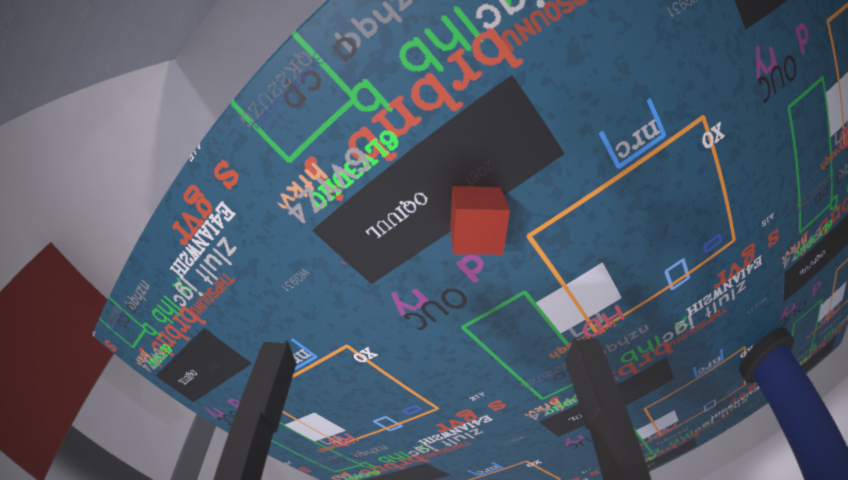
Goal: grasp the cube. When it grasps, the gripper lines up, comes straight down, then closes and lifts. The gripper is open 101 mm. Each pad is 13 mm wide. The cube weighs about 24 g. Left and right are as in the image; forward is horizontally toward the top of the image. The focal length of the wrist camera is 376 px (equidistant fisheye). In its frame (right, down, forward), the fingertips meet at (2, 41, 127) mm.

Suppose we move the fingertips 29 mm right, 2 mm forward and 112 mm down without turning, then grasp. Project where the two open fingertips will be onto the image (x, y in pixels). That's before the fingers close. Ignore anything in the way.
(393, 204) and (559, 203)

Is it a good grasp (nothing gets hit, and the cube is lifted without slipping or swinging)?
Yes.
